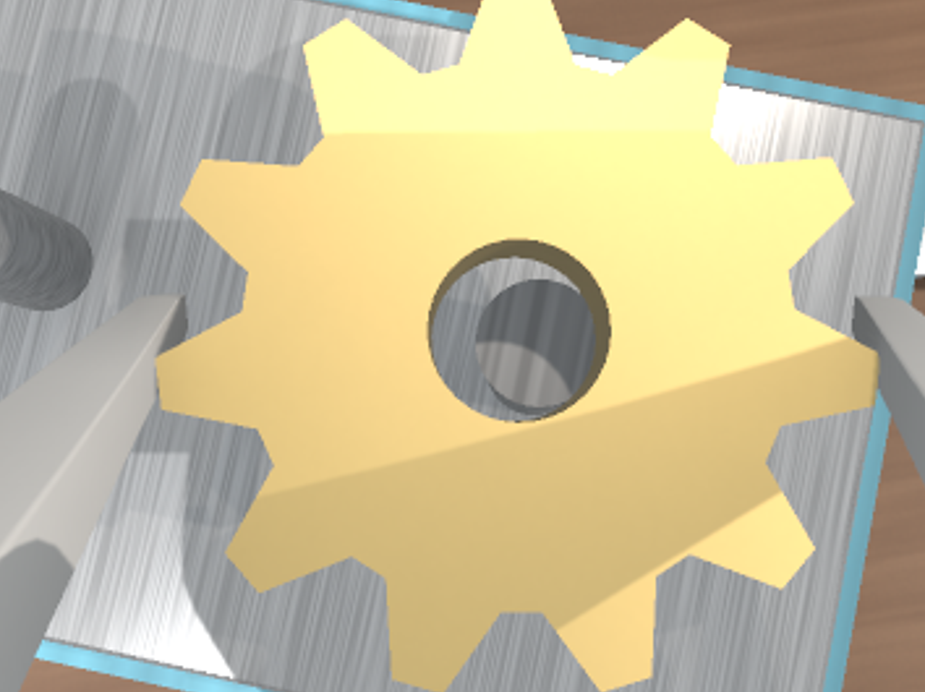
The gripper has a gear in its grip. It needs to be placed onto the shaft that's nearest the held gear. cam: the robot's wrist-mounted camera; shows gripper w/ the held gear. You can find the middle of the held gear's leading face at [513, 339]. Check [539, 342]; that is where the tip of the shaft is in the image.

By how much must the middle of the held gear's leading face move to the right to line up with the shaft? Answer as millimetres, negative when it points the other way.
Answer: 2
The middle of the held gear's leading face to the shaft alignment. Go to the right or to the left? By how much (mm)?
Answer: Right, 2 mm
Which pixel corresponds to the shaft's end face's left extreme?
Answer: [475, 342]
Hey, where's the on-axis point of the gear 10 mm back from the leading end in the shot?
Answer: [517, 332]
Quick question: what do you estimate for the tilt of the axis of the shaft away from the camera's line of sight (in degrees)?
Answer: 4°
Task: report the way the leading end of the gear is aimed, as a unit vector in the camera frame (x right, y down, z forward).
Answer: [-0.02, 0.10, 1.00]
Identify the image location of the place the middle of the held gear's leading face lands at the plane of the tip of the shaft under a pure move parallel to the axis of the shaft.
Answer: [513, 341]
